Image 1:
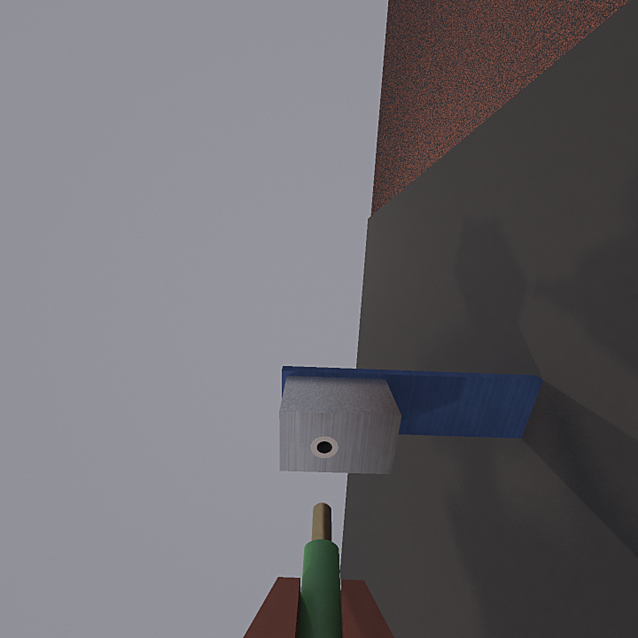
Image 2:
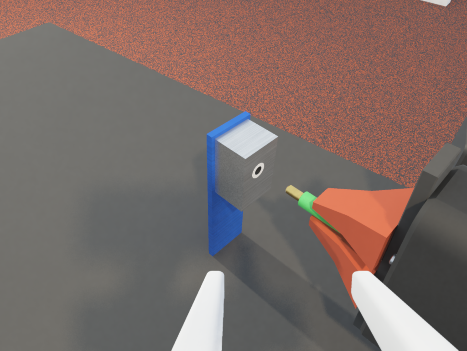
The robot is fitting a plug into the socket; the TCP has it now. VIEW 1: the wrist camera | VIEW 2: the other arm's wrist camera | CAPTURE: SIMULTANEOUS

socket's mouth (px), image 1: (324, 447)
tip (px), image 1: (322, 506)
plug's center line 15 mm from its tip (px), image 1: (321, 569)
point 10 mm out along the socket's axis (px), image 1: (325, 470)
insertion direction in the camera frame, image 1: [0.00, -0.33, 0.94]
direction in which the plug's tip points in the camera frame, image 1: [0.03, -0.36, 0.93]
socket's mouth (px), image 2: (258, 170)
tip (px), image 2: (287, 188)
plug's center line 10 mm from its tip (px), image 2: (301, 197)
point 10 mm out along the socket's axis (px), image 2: (271, 178)
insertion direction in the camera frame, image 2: [-0.72, -0.50, 0.48]
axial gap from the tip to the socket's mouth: 22 mm
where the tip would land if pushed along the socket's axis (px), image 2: (258, 169)
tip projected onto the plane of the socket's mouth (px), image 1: (321, 447)
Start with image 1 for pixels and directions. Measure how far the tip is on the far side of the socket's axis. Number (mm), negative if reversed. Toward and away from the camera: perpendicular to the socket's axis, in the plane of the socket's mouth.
0
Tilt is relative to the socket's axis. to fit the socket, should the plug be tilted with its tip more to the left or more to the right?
left
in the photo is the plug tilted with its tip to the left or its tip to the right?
right
